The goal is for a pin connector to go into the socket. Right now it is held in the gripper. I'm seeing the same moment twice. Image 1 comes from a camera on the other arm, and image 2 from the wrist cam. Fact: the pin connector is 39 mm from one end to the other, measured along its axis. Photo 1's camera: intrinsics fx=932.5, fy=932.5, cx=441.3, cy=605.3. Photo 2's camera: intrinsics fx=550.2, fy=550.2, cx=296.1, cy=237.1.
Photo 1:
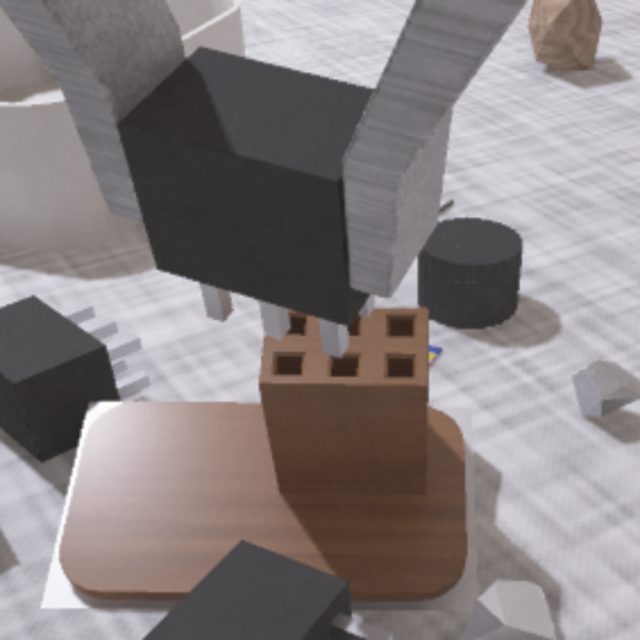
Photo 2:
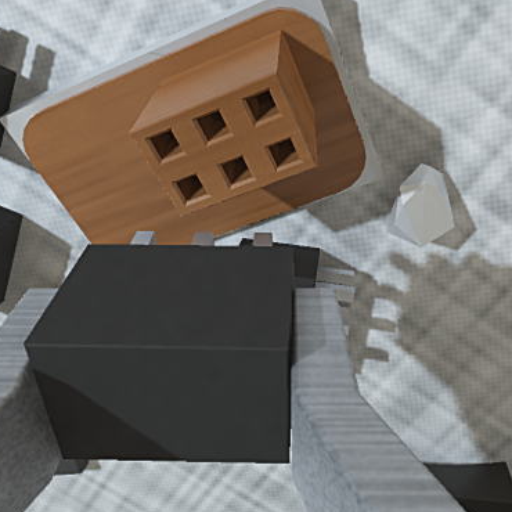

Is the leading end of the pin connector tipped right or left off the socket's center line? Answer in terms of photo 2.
right
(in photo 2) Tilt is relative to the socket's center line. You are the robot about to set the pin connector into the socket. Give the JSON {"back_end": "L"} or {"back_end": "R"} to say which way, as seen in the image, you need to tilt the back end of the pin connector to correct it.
{"back_end": "R"}
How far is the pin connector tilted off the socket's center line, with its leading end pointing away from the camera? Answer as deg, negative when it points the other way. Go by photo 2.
1.6
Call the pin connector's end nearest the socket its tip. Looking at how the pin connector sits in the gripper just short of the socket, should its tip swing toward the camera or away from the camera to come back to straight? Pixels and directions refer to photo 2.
Its tip should swing 1.6° toward the camera.
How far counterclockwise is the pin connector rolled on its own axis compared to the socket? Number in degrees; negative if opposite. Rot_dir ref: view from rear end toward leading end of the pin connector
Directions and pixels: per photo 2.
-22.3
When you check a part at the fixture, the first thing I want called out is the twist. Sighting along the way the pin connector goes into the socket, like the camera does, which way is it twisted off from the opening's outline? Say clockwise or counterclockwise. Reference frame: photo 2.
clockwise
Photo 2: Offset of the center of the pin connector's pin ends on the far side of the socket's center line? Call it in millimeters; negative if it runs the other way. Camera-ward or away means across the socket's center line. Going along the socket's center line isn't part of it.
16.1
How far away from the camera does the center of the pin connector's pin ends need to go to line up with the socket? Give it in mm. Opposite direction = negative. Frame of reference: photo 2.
-16.1
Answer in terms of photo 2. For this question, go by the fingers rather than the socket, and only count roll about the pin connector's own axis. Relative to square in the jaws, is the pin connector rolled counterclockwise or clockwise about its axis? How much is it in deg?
0.0°
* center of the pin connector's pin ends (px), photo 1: [292, 311]
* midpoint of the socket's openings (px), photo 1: [345, 344]
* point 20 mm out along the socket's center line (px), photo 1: [340, 269]
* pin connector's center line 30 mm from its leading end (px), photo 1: [271, 163]
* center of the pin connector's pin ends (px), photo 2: [207, 263]
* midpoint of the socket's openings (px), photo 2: [225, 150]
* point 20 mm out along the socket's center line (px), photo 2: [214, 193]
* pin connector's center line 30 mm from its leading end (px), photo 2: [178, 366]
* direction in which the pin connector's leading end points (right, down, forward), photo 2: [0.02, -0.52, 0.85]
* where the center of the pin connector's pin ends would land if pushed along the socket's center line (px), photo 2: [219, 211]
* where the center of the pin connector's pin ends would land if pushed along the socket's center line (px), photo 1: [303, 391]
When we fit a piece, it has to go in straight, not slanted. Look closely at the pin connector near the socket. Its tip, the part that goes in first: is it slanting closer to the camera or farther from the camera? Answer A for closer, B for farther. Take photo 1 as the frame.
A
